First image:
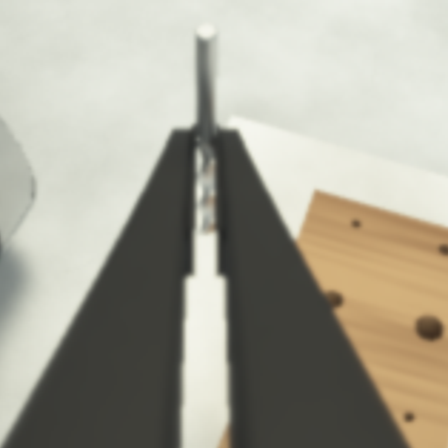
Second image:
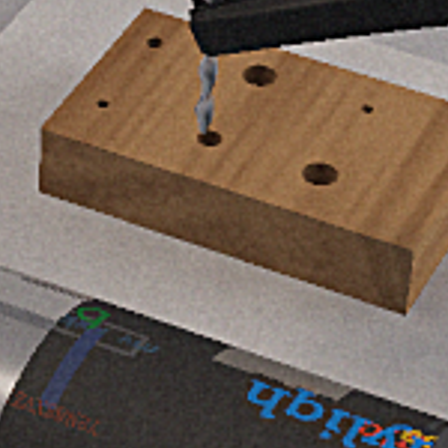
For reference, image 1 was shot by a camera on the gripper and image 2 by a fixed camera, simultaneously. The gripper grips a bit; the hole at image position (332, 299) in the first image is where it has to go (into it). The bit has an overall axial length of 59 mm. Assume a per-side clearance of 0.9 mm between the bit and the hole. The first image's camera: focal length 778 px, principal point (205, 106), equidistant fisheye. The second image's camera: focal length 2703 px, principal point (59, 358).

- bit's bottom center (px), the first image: (206, 231)
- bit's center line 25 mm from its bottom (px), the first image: (206, 160)
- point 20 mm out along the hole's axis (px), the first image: (346, 255)
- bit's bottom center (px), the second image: (202, 126)
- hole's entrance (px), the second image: (209, 138)
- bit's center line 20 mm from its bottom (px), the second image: (209, 49)
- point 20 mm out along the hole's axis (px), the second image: (214, 65)
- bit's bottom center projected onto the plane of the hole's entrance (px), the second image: (196, 236)
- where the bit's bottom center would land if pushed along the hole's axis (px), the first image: (202, 299)
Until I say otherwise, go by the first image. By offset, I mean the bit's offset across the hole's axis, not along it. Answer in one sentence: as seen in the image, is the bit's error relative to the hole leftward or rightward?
Its error is leftward.
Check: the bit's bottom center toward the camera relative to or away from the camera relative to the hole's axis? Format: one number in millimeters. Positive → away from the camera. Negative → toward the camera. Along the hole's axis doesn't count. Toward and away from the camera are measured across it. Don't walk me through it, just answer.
-7
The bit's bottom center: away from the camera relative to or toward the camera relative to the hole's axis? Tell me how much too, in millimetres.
toward, 7 mm
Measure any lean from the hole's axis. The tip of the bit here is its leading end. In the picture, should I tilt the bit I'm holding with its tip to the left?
Yes
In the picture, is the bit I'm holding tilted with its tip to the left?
No
